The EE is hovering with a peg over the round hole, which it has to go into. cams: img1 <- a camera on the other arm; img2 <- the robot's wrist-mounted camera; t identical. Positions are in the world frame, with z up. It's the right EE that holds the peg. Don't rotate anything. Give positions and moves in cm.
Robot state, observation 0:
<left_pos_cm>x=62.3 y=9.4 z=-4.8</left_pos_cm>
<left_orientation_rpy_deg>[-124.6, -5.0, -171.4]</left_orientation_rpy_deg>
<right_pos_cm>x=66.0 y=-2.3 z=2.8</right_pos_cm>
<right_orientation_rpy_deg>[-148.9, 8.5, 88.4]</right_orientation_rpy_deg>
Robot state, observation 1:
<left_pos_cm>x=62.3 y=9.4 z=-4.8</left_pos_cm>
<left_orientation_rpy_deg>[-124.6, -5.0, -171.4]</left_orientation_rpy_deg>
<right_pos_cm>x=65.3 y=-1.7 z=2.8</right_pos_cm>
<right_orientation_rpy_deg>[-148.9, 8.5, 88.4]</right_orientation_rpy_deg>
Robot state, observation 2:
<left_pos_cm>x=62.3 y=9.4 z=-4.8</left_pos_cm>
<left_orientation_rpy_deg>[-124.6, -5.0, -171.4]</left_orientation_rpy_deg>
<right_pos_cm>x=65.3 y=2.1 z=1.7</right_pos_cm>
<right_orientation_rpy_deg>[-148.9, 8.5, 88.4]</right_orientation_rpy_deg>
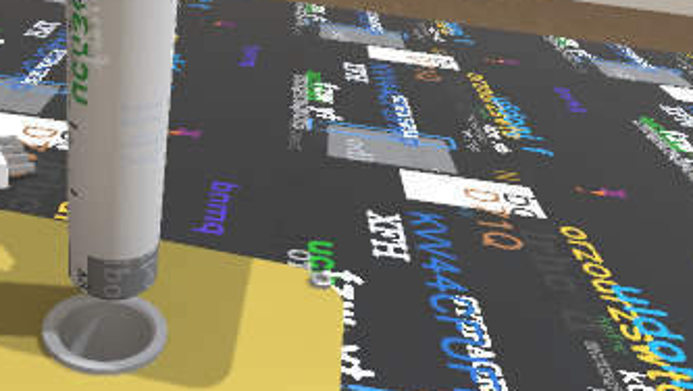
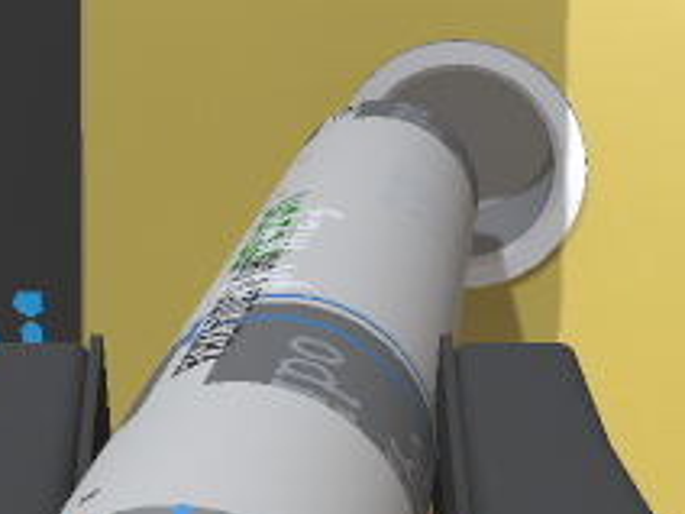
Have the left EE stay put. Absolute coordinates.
x=62.3 y=9.4 z=-4.8

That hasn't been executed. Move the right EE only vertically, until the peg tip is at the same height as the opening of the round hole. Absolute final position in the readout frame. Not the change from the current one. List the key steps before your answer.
Now at x=65.3 y=2.1 z=1.7
Move by x=0.0 y=0.0 z=-0.6
x: 65.3 + 0.0 = 65.3
y: 2.1 + 0.0 = 2.1
z: 1.7 - 0.6 = 1.1
So: x=65.3 y=2.1 z=1.1

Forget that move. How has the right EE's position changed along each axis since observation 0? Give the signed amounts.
x=-0.7 y=4.4 z=-1.1
